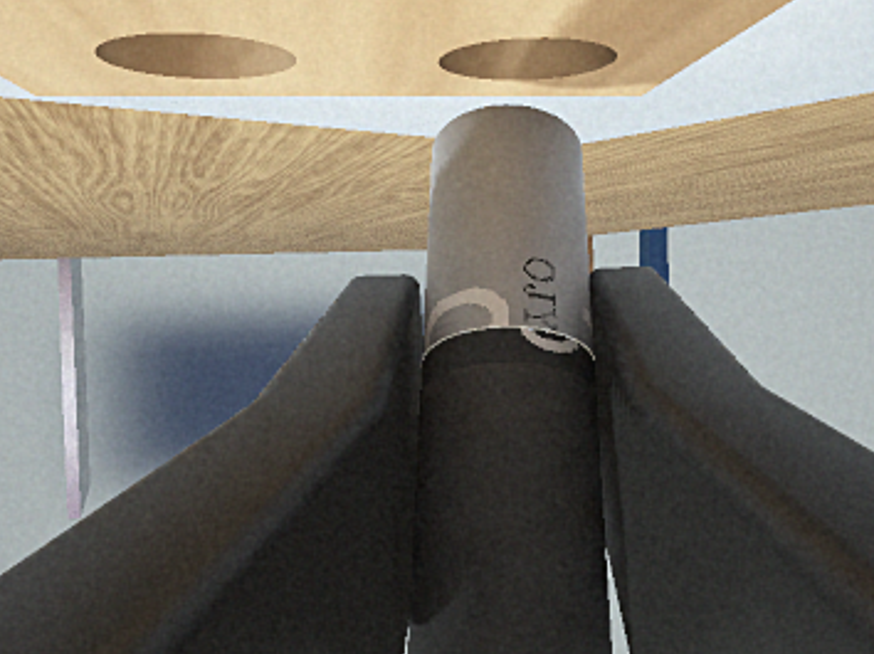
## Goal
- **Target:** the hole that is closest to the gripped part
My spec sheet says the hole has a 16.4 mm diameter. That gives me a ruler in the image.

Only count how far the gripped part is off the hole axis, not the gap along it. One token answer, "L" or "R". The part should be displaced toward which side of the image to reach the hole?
R

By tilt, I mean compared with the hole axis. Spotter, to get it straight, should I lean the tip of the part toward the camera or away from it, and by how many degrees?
Toward the camera, 31.6°

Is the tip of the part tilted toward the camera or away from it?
away

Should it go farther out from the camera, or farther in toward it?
Farther in toward the camera, 3.0 mm.

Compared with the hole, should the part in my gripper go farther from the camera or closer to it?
It should go closer to the camera.
